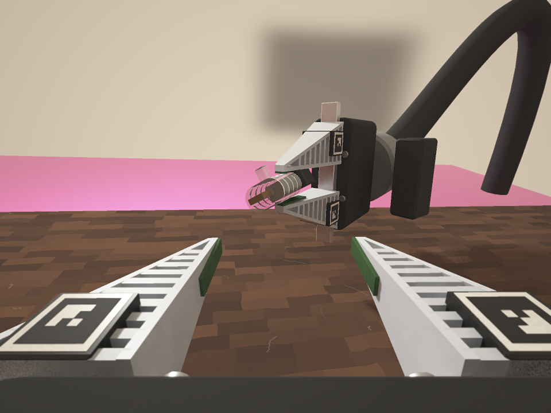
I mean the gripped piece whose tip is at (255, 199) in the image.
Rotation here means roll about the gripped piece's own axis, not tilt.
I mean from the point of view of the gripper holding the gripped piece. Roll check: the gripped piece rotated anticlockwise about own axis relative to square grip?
No

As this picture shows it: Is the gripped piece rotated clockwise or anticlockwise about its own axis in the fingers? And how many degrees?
Anticlockwise, 30°

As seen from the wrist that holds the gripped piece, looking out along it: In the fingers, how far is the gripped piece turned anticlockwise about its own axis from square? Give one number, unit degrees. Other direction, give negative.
-30

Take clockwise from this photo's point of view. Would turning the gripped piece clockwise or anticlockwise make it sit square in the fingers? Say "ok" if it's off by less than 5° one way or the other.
Clockwise
